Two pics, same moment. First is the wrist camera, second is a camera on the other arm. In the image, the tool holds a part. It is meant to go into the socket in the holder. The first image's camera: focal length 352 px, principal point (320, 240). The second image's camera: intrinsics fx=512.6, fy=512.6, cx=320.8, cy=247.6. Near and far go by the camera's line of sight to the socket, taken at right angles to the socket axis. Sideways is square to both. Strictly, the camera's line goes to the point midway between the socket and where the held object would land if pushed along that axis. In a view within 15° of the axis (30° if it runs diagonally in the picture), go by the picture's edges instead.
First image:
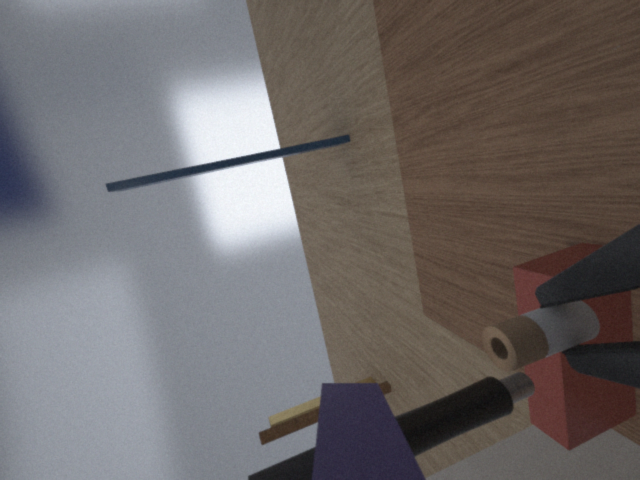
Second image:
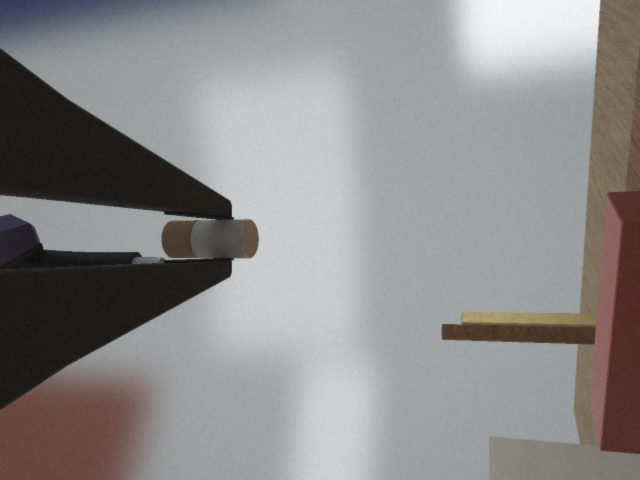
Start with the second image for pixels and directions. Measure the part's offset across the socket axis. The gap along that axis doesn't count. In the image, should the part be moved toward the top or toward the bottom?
Top
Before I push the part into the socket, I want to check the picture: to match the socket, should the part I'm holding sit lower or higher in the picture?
higher
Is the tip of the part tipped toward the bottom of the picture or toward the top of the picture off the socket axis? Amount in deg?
1 degree down
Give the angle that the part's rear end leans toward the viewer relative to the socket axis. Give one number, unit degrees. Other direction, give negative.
7
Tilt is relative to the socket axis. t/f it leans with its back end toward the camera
true
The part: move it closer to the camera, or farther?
Farther
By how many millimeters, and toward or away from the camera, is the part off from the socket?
4.1 mm toward the camera.
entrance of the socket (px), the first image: (498, 348)
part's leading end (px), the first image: (524, 383)
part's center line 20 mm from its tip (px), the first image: (449, 416)
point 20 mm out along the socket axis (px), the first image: (422, 377)
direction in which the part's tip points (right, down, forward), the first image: [0.92, -0.17, 0.35]
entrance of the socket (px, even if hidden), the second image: (172, 239)
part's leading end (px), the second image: (162, 266)
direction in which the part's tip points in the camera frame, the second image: [0.98, 0.02, -0.19]
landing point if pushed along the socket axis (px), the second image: (163, 266)
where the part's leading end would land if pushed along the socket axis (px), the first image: (526, 382)
